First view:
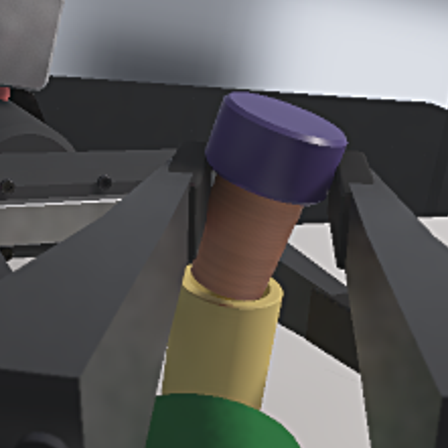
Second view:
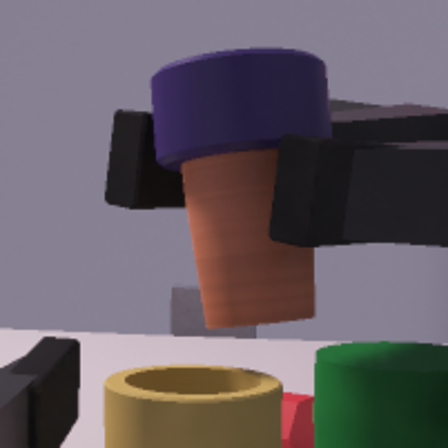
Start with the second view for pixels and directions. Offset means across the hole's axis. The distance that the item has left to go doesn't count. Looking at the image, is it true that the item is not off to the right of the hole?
No
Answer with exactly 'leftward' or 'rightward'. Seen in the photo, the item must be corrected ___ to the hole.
leftward
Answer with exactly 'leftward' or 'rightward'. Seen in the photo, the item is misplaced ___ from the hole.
rightward
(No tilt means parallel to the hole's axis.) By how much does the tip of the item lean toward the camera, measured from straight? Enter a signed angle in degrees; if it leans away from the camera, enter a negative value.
6°
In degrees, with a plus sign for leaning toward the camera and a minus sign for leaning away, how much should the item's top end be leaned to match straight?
+6°
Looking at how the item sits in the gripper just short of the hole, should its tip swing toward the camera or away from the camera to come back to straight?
Its tip should swing 6° away from the camera.
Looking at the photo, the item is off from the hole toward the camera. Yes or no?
No
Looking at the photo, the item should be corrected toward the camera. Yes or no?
Yes
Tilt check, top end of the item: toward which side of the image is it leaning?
Left
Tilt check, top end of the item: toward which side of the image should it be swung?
Right
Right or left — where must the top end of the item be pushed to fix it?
It must be pushed to the right.
